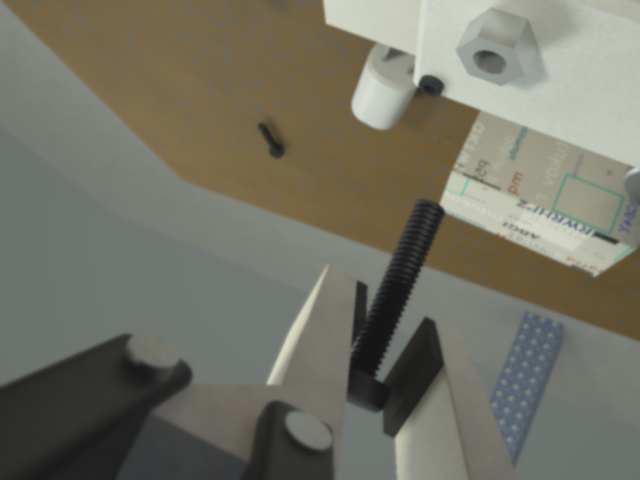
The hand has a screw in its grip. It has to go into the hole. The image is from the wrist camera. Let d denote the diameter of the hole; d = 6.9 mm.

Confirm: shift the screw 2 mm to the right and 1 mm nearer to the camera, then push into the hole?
Not yet. That move goes the wrong way. Swing the screw's rear end 2° to the left, pivoting on its leading end. Move the screw 2 mm to the left and 1 mm nearer to the camera. Then slide it straight in.
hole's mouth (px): (489, 62)
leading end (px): (430, 206)
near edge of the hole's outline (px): (494, 52)
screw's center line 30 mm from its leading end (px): (366, 357)
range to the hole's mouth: 13.1 cm
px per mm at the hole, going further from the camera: 3.1
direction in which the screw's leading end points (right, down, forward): [0.41, -0.87, 0.27]

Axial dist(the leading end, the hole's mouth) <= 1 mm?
no
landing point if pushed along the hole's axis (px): (496, 66)
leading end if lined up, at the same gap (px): (423, 201)
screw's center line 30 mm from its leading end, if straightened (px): (360, 355)
